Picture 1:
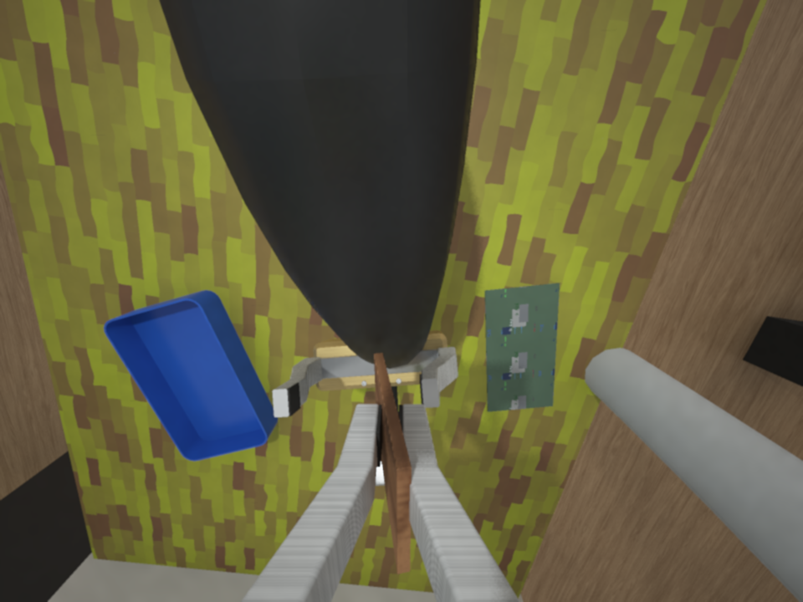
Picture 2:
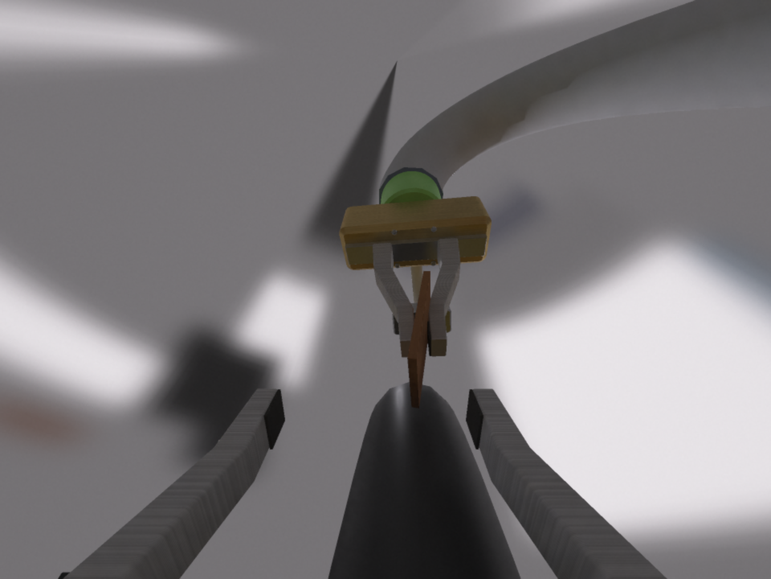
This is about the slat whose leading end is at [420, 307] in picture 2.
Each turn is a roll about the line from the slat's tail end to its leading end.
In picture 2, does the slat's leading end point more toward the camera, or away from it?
toward
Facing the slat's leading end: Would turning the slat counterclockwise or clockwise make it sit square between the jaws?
counterclockwise
